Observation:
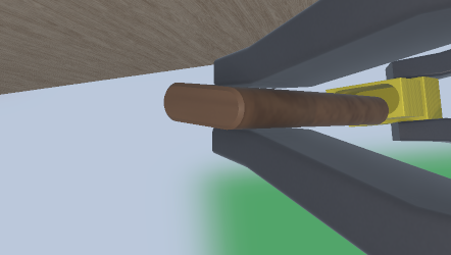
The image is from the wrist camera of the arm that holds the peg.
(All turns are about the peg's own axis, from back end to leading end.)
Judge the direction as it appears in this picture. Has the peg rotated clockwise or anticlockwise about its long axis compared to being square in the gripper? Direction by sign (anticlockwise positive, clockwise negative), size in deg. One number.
-4.4
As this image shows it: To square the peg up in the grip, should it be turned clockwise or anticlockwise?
Anticlockwise
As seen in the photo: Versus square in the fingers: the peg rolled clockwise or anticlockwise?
Clockwise
